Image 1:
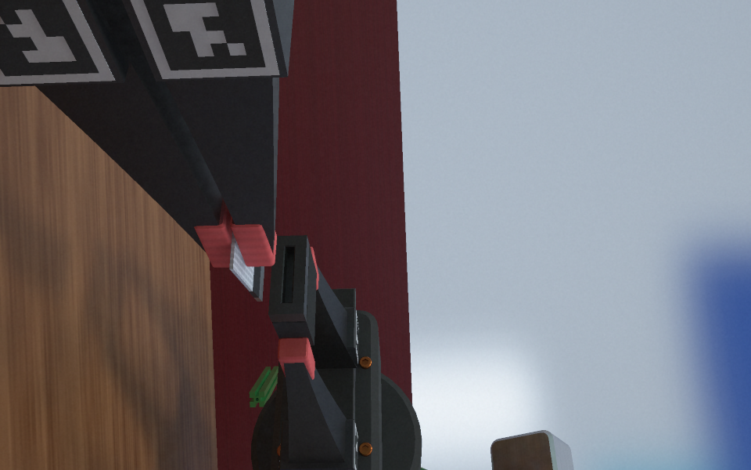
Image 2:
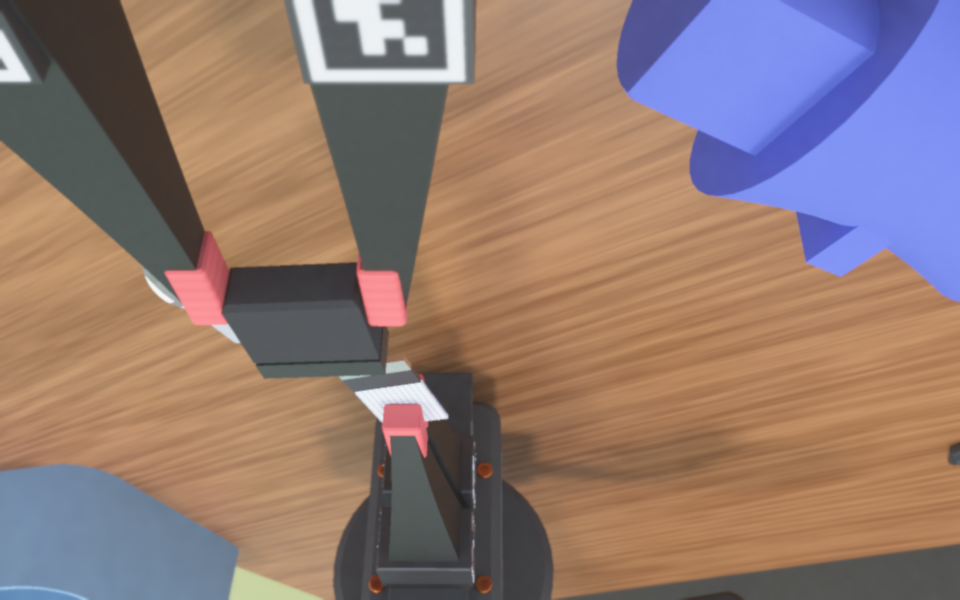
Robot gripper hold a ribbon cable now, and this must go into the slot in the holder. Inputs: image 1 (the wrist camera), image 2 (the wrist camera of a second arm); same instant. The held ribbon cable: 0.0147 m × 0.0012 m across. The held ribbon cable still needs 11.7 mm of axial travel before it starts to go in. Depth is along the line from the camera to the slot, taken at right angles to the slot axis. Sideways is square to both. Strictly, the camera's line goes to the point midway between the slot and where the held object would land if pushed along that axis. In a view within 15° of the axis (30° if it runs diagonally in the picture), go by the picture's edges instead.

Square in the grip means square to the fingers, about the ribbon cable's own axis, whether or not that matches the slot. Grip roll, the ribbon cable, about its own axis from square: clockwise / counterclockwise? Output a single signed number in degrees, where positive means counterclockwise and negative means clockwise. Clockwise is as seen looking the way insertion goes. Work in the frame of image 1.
-1.4
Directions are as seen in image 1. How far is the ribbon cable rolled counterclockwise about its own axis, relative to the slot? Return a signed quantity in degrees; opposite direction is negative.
-1.5
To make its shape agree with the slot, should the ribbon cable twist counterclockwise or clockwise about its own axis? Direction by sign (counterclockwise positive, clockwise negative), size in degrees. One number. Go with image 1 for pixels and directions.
+1.5
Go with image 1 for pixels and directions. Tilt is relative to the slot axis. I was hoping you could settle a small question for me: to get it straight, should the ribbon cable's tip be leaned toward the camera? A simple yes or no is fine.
Yes
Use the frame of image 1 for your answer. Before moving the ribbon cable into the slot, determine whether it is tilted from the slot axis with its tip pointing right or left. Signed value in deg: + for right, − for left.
+4.1
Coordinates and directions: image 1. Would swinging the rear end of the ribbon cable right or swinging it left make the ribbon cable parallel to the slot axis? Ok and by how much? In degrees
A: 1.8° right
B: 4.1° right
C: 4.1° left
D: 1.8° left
B
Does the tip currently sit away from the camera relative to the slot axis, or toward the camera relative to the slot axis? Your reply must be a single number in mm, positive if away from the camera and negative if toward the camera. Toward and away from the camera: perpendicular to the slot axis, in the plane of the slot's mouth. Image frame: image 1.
-3.1
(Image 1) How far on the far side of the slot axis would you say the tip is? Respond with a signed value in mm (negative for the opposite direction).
-3.1
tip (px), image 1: (261,271)
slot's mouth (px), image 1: (288,273)
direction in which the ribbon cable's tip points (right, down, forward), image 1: [0.04, 0.32, 0.95]
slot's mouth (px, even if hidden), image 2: (327,355)
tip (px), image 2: (368,363)
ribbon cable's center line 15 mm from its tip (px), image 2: (395,395)
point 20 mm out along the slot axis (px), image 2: (350,402)
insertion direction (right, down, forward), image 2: [-0.09, -0.53, -0.84]
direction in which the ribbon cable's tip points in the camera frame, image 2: [-0.27, -0.51, -0.82]
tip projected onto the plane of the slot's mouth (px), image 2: (356,333)
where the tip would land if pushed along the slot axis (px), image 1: (270,291)
